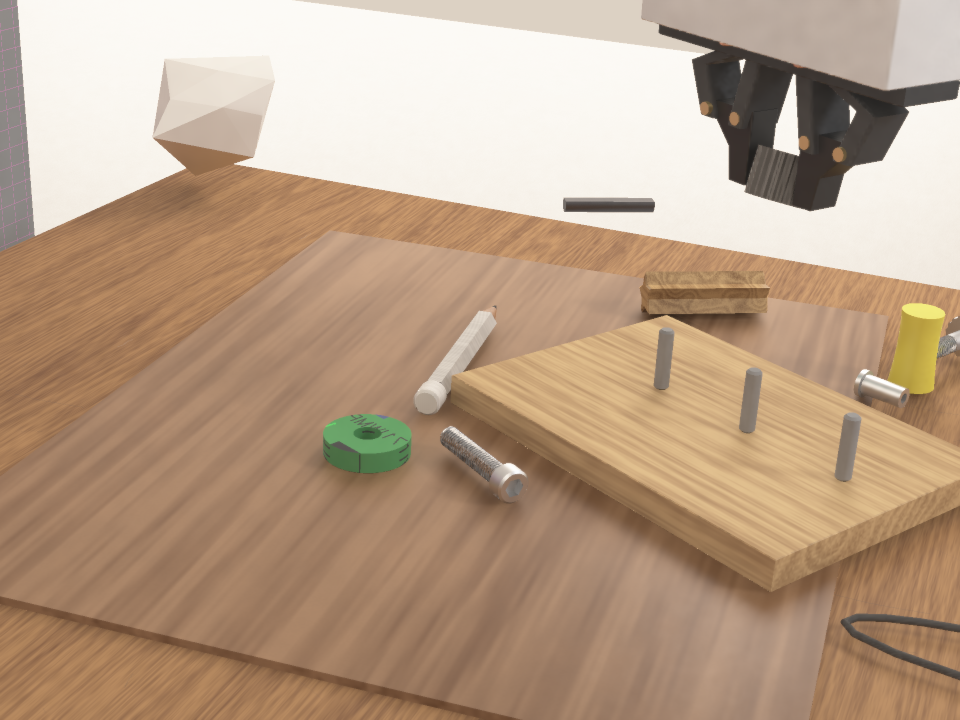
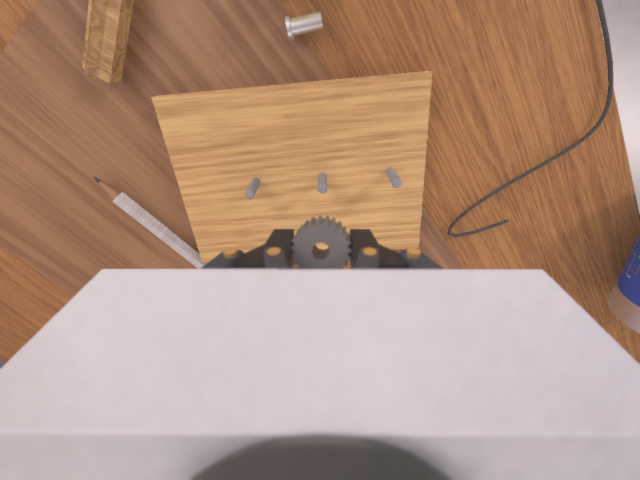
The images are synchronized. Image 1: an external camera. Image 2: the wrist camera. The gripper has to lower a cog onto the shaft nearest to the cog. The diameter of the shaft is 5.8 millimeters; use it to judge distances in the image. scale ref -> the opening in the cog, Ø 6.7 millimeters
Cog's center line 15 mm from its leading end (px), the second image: (320, 250)
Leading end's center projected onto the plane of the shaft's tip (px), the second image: (322, 189)
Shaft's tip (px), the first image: (754, 369)
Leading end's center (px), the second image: (322, 241)
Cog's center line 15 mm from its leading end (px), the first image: (790, 158)
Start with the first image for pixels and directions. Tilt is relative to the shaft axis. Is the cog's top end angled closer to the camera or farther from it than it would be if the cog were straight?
It's angled farther from the camera.
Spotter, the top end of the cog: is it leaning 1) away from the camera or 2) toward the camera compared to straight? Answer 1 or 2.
1
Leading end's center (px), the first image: (777, 201)
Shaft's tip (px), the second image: (322, 189)
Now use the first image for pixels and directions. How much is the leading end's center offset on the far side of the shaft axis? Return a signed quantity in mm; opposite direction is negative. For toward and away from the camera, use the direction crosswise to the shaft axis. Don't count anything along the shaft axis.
0.0
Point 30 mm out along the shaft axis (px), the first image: (765, 290)
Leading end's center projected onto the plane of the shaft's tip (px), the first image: (754, 369)
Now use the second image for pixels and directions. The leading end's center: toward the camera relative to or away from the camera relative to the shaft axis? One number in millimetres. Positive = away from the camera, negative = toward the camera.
0.0
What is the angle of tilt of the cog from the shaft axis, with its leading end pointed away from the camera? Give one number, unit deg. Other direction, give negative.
17.5
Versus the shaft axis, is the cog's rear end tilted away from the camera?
No
